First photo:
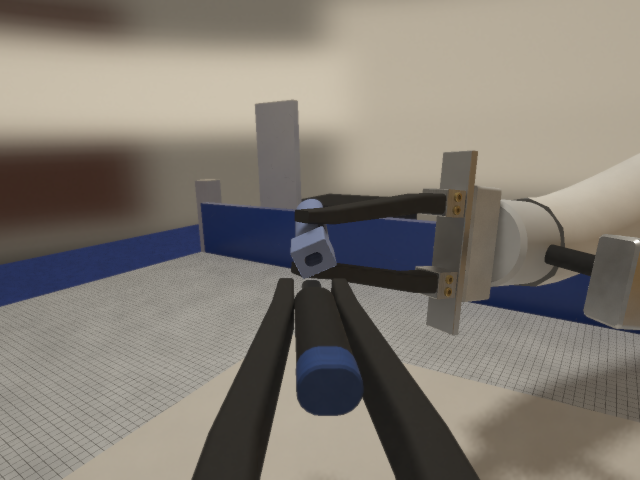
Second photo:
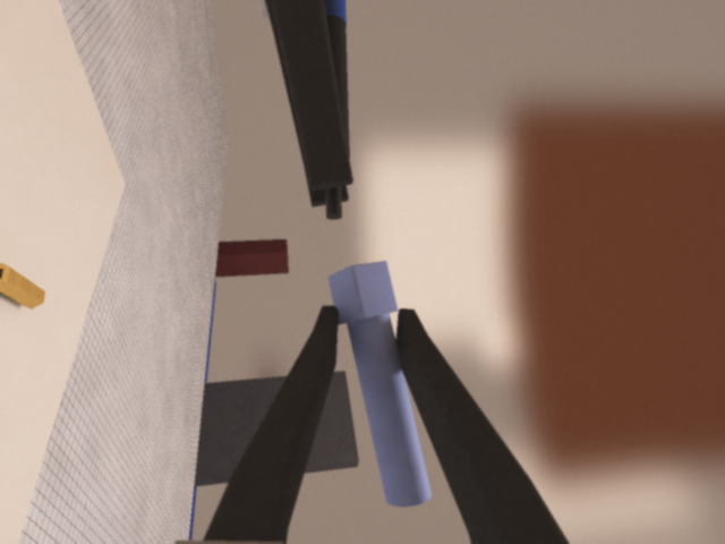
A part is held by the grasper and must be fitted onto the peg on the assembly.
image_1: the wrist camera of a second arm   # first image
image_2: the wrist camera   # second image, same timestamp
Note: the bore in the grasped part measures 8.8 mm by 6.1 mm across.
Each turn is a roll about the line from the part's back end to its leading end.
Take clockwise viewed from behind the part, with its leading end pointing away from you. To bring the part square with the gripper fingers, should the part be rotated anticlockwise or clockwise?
anticlockwise
